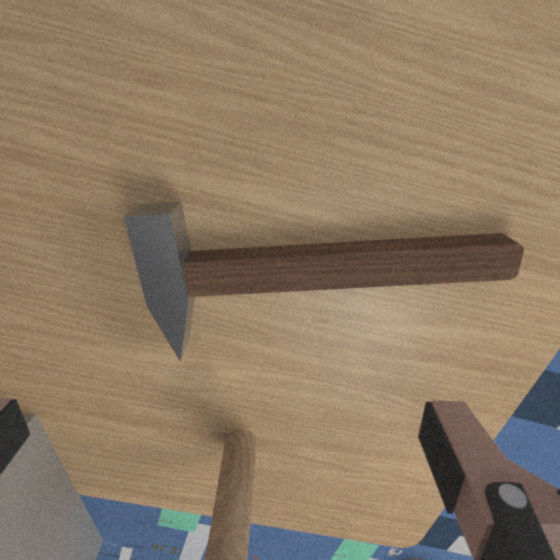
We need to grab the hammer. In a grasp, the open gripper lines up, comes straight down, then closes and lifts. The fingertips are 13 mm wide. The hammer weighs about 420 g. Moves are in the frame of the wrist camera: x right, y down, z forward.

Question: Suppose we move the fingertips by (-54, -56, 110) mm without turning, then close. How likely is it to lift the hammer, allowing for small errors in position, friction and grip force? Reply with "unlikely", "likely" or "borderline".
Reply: borderline

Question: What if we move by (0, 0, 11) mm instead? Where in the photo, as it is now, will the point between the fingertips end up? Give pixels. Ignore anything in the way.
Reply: (227, 403)

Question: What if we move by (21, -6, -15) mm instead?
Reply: (305, 415)
